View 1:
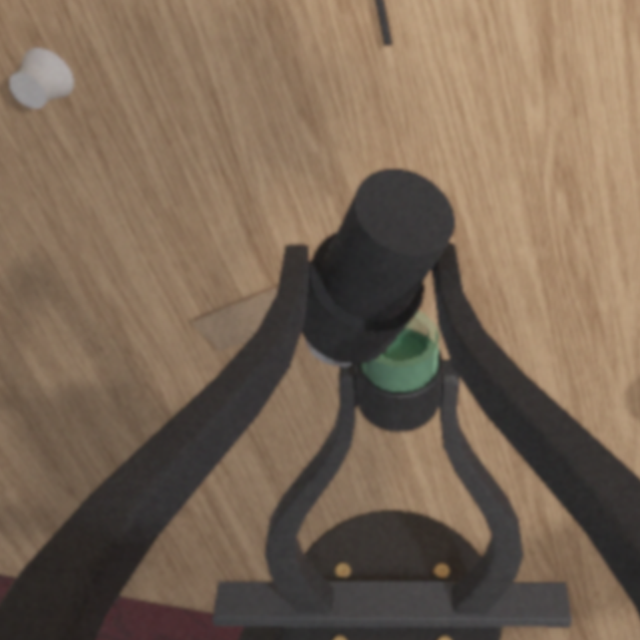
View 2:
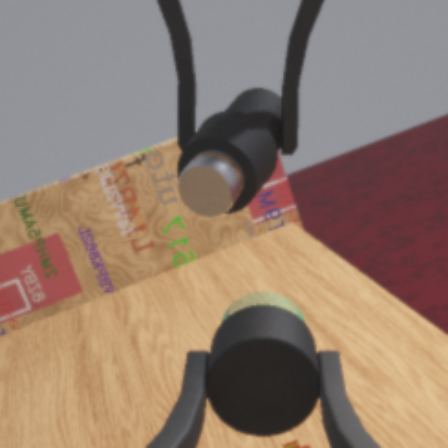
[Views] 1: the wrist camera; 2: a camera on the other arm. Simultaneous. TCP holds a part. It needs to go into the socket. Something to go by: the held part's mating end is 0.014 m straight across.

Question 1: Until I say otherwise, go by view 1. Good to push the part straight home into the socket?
No. Swing the part's tail end 17° to the left and 11° further from the camera, pivoting on its tip. Shift the part 14.0 mm to the right and 22.4 mm further from the camera. Then push it straight in.
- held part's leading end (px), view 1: (336, 336)
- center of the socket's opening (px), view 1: (400, 336)
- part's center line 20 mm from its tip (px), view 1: (364, 285)
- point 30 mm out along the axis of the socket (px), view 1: (402, 246)
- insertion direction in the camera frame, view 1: [-0.01, 0.77, 0.64]
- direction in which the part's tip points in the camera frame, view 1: [-0.31, 0.60, 0.74]
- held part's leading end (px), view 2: (204, 192)
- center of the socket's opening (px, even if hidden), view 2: (263, 331)
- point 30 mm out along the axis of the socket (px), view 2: (263, 276)
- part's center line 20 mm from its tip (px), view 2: (232, 156)
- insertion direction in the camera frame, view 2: [0.00, 0.37, -0.93]
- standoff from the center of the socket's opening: 26.8 mm
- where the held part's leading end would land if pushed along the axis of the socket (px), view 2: (196, 232)
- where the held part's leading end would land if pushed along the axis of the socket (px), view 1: (339, 415)

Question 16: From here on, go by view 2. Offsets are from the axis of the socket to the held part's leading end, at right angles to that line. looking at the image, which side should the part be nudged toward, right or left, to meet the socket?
right
